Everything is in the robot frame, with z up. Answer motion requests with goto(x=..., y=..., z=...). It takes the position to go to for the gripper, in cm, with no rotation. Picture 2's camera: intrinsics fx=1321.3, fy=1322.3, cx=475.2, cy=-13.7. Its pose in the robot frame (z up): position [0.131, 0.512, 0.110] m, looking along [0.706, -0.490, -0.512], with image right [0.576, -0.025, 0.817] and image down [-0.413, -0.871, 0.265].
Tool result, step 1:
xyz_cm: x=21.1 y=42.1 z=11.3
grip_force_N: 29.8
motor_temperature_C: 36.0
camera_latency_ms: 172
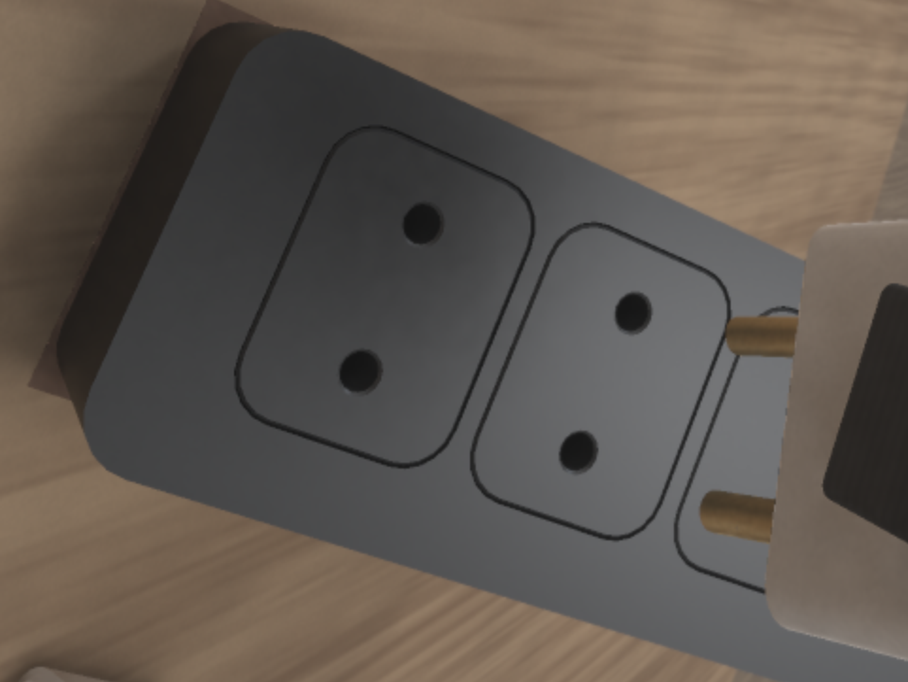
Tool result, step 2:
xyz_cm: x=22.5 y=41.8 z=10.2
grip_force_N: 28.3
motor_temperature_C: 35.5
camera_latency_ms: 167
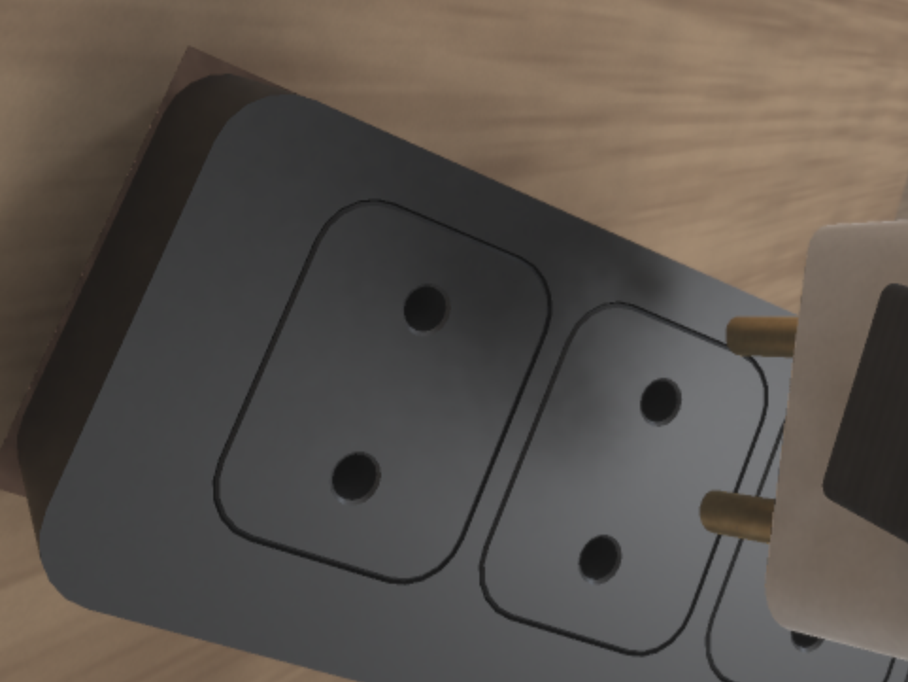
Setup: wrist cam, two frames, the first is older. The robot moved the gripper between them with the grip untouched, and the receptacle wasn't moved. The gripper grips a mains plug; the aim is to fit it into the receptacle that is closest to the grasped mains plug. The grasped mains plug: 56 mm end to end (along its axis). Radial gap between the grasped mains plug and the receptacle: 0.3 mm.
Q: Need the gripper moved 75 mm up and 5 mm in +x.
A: goto(x=23.0, y=41.8, z=17.7)

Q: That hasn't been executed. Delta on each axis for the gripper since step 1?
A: x=1.4 y=-0.3 z=-1.1
